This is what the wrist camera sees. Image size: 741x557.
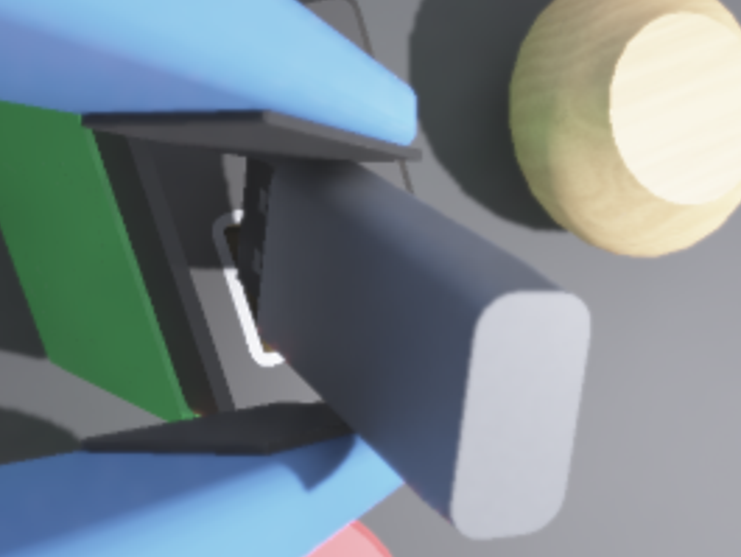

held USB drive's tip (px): (265, 216)
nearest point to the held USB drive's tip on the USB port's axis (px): (283, 285)
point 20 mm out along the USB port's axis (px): (351, 297)
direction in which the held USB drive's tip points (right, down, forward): [-0.56, -0.28, 0.78]
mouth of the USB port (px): (269, 283)

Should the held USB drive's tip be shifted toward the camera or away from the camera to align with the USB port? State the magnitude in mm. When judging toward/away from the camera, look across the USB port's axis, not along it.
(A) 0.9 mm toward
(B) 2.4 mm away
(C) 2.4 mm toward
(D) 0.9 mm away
B

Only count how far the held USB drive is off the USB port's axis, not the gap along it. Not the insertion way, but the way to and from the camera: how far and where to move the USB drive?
2.4 mm farther from the camera

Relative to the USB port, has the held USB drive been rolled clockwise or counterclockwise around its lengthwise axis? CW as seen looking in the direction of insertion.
clockwise

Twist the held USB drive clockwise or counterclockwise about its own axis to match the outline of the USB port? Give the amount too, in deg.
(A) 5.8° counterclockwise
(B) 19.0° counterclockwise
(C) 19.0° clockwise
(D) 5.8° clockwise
B
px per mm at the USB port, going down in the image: 10.7

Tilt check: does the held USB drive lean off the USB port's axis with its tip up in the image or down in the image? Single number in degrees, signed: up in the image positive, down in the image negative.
13.2

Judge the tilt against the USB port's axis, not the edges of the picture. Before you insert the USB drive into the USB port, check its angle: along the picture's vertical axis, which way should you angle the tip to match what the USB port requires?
Down
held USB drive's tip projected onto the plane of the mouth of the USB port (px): (251, 215)
